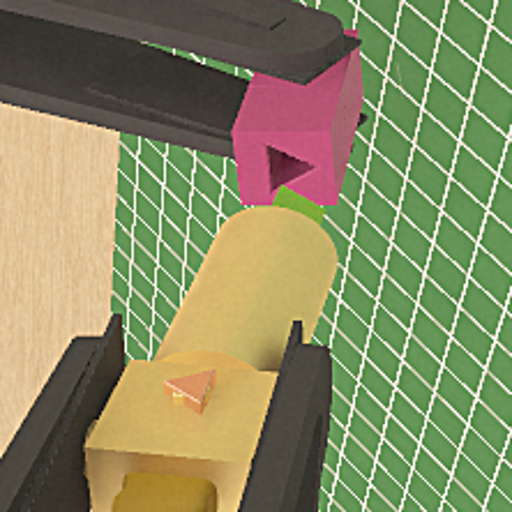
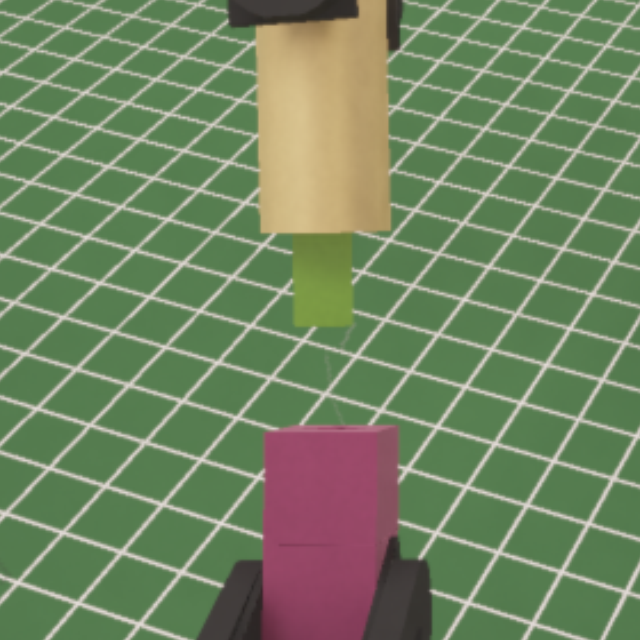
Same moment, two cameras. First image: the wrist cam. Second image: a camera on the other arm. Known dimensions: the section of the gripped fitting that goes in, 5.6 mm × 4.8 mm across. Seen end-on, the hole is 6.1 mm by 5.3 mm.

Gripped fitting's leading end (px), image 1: (297,206)
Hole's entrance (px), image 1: (285,168)
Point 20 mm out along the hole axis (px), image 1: (251,276)
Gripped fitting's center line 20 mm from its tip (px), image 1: (246,323)
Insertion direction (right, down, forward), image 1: [0.01, -0.45, 0.89]
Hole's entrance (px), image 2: (334,428)
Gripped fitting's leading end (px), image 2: (328,325)
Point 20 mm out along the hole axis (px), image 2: (335,210)
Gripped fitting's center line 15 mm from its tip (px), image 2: (324,165)
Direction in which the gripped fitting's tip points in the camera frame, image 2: [0.02, 1.00, 0.01]
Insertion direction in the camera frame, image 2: [0.01, 1.00, -0.07]
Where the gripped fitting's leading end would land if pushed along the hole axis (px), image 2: (327,426)
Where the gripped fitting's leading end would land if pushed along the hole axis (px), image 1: (311,158)
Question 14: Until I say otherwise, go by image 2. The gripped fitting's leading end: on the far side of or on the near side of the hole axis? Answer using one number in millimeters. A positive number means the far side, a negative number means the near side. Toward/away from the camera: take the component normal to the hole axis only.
3.3
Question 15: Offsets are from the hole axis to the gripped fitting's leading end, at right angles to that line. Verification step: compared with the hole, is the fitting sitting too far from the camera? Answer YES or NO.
YES
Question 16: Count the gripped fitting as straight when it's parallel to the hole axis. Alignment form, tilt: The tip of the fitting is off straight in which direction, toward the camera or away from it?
The tip is off straight by 4.5° away from the camera.
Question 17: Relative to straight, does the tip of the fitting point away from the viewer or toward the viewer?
away
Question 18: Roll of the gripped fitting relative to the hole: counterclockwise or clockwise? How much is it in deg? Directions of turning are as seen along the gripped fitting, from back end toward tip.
2.9° clockwise
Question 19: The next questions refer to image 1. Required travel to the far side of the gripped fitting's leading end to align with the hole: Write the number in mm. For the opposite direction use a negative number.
2.2
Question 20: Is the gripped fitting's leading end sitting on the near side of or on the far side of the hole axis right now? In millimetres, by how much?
2.2 mm to the near side
